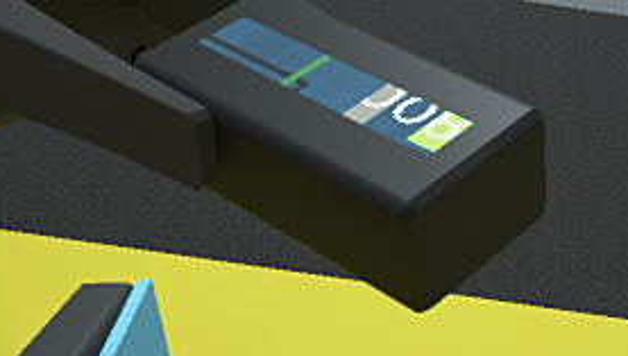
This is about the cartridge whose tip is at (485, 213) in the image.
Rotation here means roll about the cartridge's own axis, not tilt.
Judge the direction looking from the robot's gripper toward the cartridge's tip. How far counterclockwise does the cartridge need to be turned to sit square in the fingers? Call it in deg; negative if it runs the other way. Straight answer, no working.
11
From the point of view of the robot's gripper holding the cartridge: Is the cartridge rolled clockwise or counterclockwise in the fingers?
Clockwise
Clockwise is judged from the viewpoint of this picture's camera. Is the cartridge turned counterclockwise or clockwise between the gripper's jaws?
Counterclockwise
